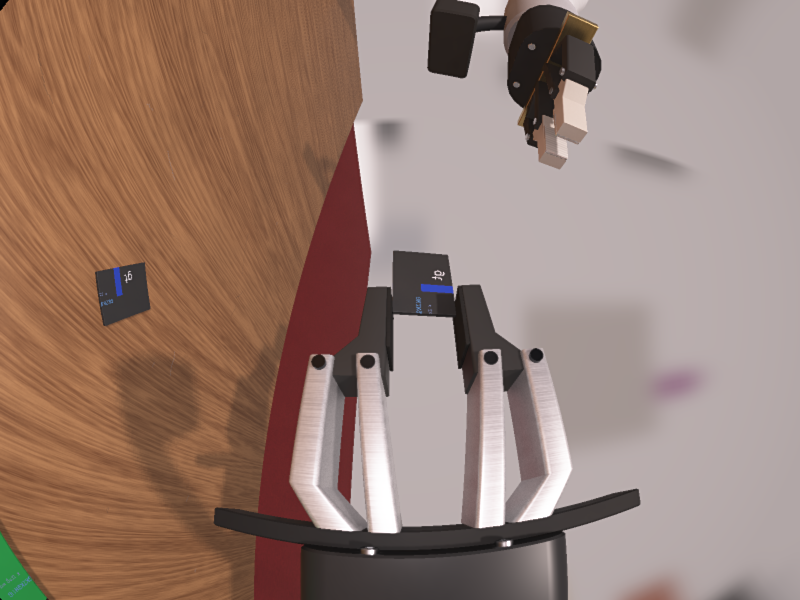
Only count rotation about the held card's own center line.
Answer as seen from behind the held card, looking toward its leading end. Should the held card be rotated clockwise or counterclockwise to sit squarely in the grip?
Counterclockwise
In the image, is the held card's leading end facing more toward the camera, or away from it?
Away
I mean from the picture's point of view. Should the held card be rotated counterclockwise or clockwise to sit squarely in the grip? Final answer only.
Counterclockwise
